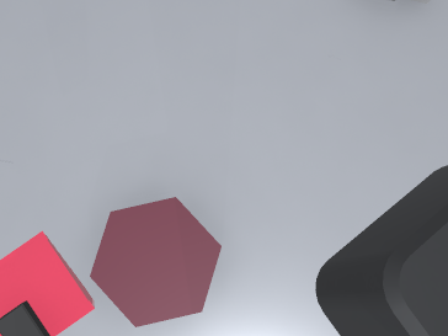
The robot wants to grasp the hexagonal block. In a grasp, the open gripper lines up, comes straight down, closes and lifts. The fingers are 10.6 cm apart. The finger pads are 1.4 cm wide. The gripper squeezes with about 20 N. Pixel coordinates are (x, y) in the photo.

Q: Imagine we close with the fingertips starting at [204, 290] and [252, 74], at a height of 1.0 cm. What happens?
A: A finger hits the hexagonal block on the way in.
